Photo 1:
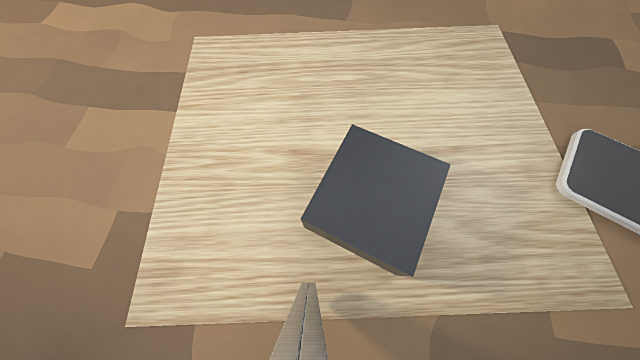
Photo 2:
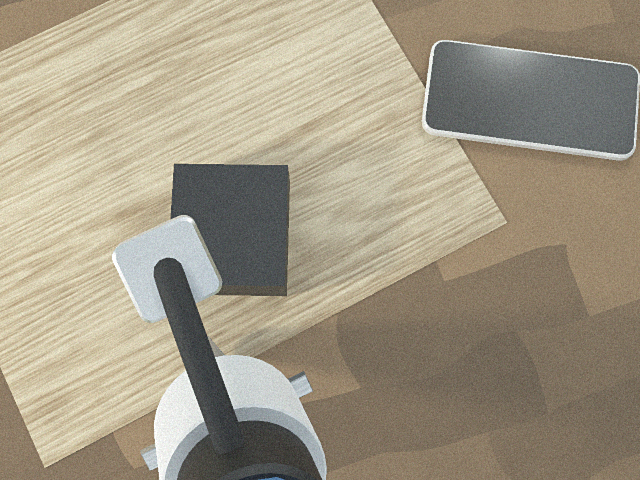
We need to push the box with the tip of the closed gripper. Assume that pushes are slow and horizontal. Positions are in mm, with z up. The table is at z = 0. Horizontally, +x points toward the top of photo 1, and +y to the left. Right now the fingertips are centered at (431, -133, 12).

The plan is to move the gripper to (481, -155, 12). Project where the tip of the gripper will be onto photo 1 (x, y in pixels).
(338, 216)

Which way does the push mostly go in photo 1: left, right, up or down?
up

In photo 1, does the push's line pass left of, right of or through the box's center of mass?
Left of it

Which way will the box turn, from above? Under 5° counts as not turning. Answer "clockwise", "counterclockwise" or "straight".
clockwise
